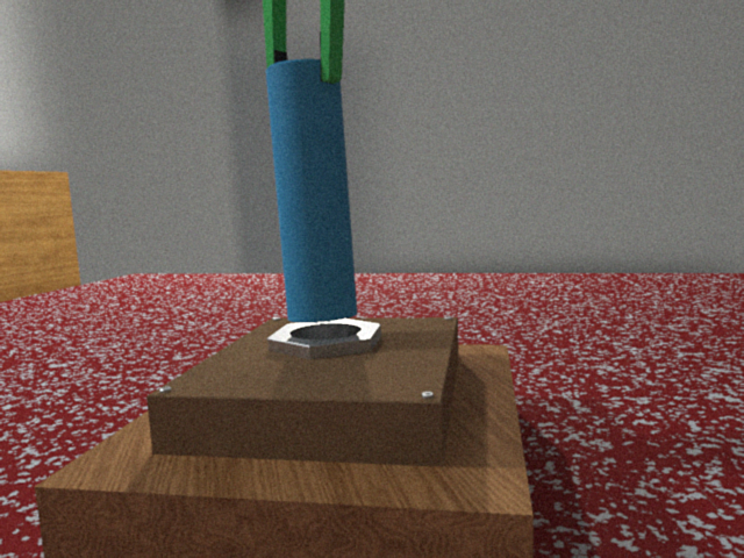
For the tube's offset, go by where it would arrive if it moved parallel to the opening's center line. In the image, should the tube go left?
No
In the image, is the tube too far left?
Yes
